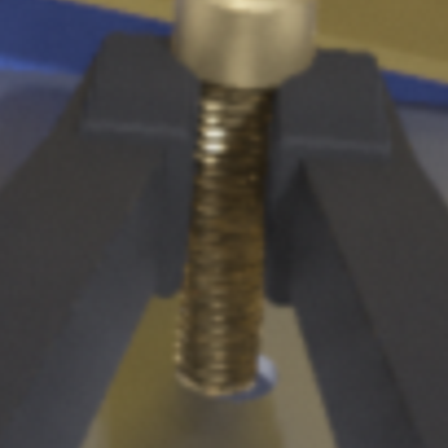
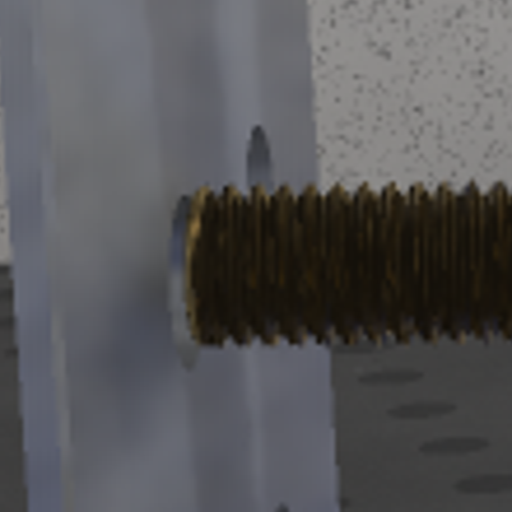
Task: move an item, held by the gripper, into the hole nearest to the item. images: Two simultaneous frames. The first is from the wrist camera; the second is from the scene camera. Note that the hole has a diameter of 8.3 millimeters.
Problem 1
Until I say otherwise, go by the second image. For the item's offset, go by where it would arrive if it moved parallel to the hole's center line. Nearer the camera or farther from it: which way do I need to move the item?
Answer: Nearer the camera.

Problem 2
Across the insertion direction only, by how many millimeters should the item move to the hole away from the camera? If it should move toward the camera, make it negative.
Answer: -1.5 mm

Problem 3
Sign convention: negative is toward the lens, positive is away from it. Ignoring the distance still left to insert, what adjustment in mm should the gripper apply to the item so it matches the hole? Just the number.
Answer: -1.5

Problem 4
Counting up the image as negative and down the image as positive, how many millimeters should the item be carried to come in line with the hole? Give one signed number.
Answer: +0.7 mm

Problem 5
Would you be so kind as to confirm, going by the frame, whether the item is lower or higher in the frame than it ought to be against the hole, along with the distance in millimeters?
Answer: Higher, 0.7 mm
